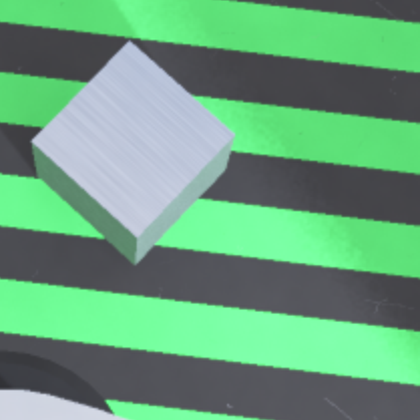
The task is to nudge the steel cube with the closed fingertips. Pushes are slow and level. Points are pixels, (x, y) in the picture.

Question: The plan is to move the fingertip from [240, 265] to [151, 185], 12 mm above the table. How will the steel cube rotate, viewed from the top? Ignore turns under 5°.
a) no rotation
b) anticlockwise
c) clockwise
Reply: a
